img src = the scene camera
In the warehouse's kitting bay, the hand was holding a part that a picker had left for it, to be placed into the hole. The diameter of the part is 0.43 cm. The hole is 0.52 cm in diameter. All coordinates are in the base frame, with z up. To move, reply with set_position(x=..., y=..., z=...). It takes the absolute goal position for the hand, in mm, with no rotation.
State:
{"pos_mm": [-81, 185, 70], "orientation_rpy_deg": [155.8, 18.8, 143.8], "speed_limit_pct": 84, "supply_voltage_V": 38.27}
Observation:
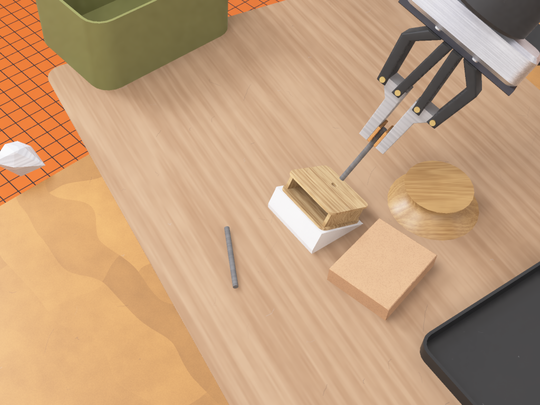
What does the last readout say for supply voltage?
38.27 V
